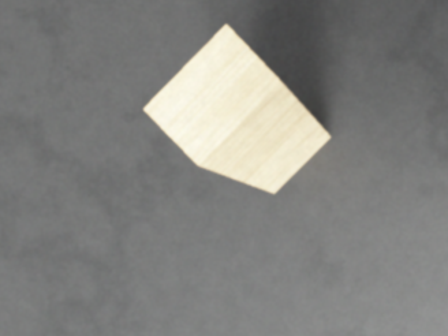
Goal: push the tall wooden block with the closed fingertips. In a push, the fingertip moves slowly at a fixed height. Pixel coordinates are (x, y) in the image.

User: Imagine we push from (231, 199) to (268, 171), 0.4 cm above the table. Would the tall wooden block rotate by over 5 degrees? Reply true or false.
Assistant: true
